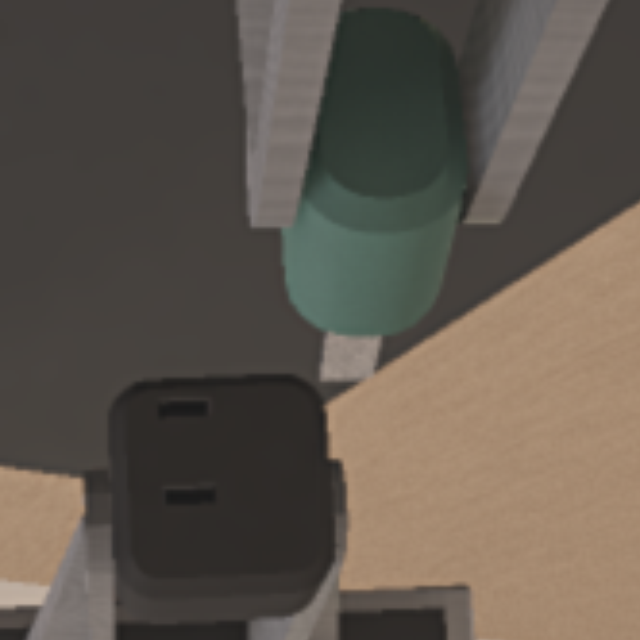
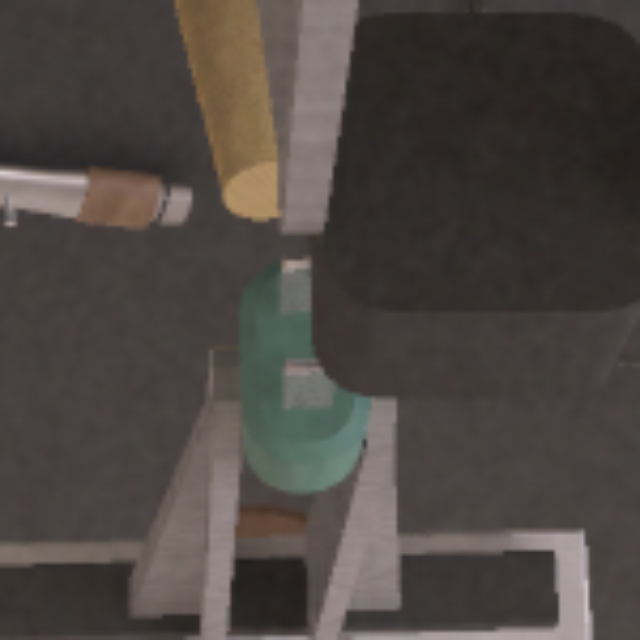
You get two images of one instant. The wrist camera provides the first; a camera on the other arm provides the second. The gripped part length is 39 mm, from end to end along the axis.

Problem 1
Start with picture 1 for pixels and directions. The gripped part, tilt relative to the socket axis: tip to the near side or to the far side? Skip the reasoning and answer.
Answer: near side
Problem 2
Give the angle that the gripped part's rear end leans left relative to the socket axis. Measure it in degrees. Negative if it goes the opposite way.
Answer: 5.7
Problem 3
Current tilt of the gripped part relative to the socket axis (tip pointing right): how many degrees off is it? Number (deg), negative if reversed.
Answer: 5.7
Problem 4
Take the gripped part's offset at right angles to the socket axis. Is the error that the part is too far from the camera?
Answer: Yes
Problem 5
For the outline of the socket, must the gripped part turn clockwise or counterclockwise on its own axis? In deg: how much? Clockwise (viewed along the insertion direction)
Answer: counterclockwise, 1.6°
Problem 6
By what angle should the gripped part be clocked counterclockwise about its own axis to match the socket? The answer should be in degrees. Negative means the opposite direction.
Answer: 1.6
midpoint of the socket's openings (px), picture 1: (187, 450)
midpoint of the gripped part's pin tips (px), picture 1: (342, 331)
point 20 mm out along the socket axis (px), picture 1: (194, 400)
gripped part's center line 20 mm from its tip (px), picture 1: (359, 225)
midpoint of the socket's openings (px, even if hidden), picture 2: (501, 231)
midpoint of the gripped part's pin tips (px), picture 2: (309, 313)
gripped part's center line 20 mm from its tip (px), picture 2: (304, 361)
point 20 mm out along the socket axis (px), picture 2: (470, 328)
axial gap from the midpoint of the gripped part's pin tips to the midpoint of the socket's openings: 26.4 mm
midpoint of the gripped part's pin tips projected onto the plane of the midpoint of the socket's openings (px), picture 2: (326, 184)
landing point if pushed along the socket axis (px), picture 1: (314, 405)
